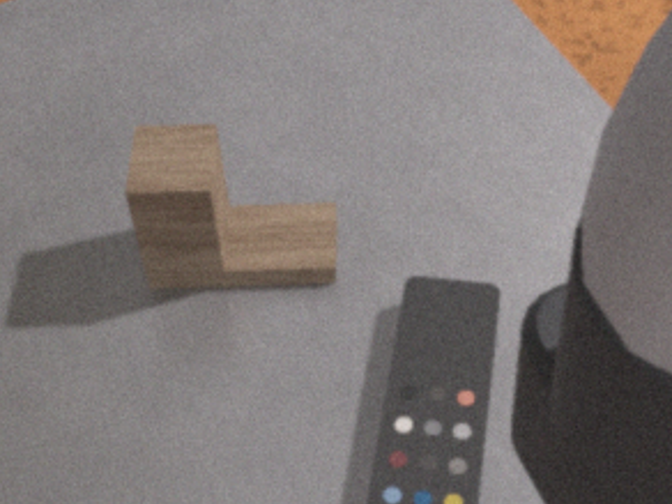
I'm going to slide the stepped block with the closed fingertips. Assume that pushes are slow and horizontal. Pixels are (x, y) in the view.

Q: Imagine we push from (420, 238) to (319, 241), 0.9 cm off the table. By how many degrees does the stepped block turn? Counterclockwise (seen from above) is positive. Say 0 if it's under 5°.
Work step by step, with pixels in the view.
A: In the view, it goes mostly left.
The center of mass is at (202, 214). Projected to the push's height, it's at (207, 241).
The push's line passes through the center of mass.
Pushing left, through the center of mass, slides it with almost no turn.
Answer: 0
